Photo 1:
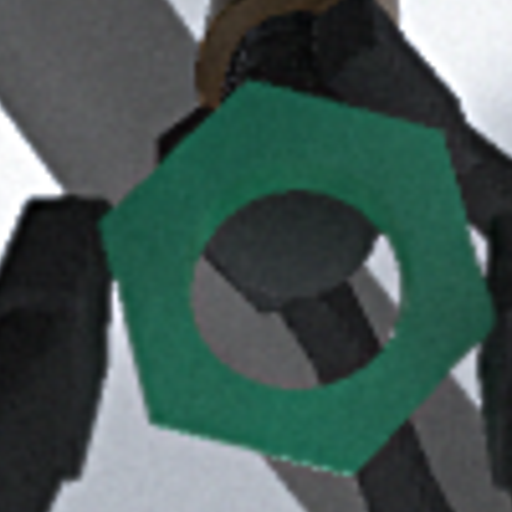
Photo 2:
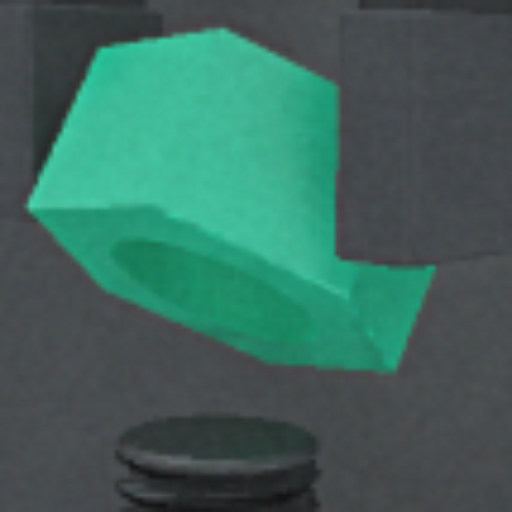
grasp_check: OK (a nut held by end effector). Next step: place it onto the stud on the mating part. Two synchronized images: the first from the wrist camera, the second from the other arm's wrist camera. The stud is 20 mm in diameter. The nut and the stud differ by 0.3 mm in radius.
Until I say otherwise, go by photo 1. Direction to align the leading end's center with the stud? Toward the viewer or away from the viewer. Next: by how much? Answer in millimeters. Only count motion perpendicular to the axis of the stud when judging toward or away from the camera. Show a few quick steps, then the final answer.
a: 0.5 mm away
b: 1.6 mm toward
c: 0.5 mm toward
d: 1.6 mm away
Photo 1: leading end at [297, 292], stud at [293, 218]
Photo 2: leading end at [214, 293], stud at [218, 436]
Let g be the gap along the axis, d the offset away from photo 1's camera, and s the offset to the right in photo 1
s ≈ 0.8 mm
In photo 1 it looks 7.4 mm out along the axis: 0.42 g + 0.91 d = 7.4
In photo 2 it looks 13.3 mm out along the axis: 0.97 g - 0.18 d - 0.16 s = 13.3
Solving: g = 14.1 mm, d = 1.6 mm
Answer: b
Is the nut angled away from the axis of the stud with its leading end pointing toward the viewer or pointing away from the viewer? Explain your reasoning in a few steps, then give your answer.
Leading end at [297, 292]
10 mm back along its center line: [298, 281]
If it were straight, that would be at [294, 341]
The difference has a component of 51.8 px toward the viewer
At about 9.51 px/mm, that's 51.8 / 9.51 = 5.4 mm
Its rear end leans asin(5.4 / 10) = 33° that way, so its leading end points away from the viewer
Answer: away
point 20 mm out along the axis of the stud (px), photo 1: [287, 305]
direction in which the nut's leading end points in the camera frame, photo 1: [-0.13, 0.24, 0.96]
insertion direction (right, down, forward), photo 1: [-0.09, -0.33, 0.94]
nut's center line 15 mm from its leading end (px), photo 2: [274, 153]
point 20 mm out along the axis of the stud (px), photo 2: [219, 228]
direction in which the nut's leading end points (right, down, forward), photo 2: [-0.35, 0.91, -0.22]
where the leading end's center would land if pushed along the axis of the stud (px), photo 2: [213, 440]
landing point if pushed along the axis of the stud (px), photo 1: [300, 231]
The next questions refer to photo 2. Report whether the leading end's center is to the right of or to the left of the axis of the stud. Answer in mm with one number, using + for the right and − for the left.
-0.4
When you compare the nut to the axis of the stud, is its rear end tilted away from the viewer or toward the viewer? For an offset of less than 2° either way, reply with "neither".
away
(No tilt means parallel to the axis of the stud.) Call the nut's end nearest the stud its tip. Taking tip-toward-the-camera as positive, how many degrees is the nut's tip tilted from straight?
26 degrees
